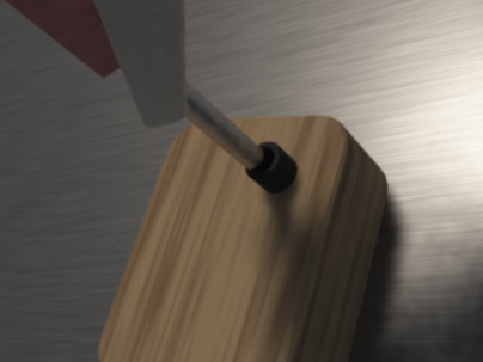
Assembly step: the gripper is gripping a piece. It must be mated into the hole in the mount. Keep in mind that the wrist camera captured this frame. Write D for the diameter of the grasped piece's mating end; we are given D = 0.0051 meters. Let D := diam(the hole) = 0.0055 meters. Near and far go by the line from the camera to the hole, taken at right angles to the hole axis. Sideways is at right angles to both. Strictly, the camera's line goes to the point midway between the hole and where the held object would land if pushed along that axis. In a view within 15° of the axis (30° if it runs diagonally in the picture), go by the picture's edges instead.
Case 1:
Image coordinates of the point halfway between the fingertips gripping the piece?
[151, 80]

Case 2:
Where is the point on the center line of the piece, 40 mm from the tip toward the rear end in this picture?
[118, 40]

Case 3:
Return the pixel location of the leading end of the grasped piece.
[252, 157]

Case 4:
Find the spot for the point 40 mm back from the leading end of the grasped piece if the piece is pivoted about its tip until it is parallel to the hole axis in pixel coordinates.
[118, 40]

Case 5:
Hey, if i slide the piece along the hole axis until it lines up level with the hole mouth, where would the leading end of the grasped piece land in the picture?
[256, 161]

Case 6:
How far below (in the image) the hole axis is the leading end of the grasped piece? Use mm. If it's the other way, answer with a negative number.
+1.0

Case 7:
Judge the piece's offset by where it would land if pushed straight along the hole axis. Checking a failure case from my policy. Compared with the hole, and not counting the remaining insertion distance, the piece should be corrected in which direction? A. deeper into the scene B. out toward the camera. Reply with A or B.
B

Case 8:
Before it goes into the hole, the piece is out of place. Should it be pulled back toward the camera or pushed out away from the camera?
Pulled back

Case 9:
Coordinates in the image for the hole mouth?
[262, 159]
